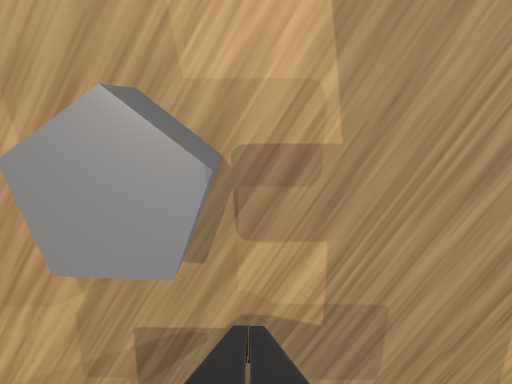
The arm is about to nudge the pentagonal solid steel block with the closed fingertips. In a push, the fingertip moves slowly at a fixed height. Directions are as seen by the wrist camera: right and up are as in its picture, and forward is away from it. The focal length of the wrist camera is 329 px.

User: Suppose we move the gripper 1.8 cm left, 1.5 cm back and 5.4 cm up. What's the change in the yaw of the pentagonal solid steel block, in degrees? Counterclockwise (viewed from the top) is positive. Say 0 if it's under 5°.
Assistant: 16

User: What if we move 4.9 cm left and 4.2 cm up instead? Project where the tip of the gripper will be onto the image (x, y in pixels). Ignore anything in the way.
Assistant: (119, 220)
